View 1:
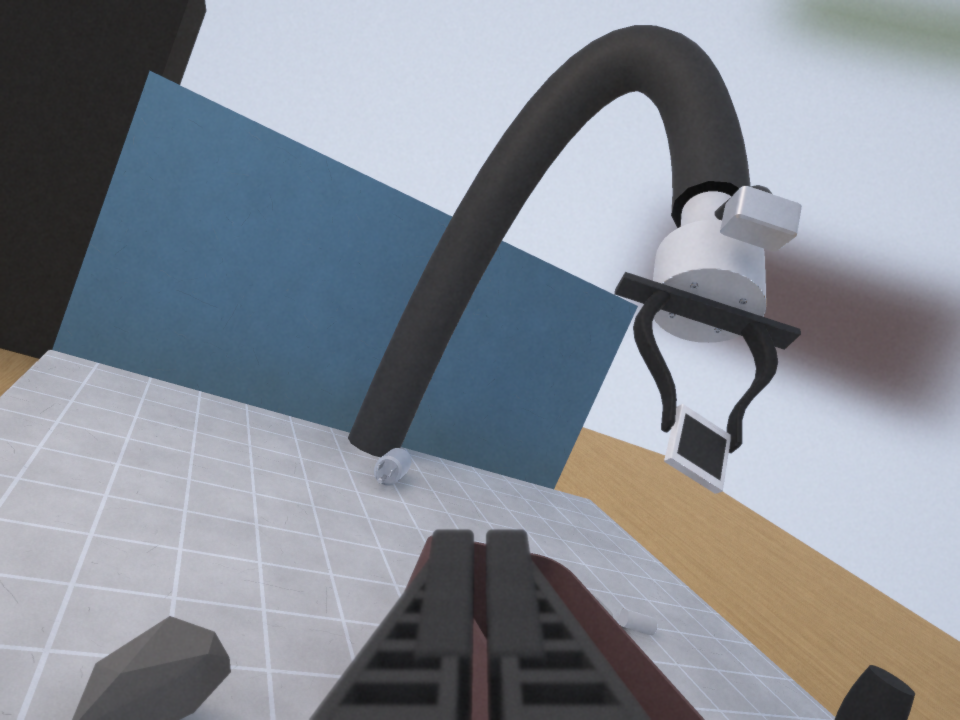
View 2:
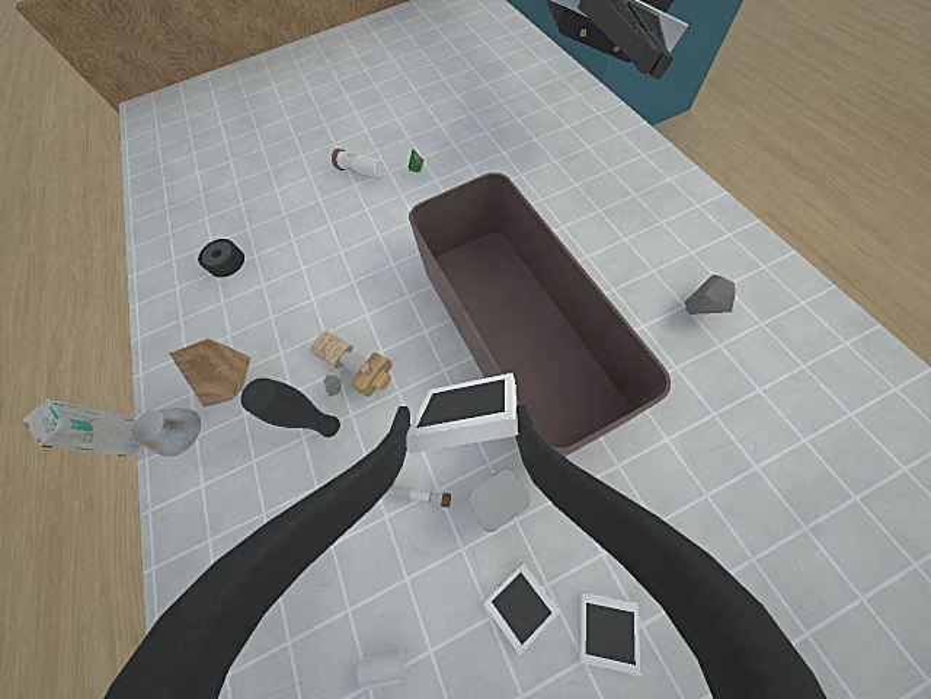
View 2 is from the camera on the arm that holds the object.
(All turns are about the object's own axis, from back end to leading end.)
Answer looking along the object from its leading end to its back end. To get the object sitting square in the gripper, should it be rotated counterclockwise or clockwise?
counterclockwise

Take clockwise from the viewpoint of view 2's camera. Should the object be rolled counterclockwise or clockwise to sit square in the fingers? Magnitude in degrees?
15° clockwise

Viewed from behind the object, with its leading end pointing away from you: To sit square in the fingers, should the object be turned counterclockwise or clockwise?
clockwise
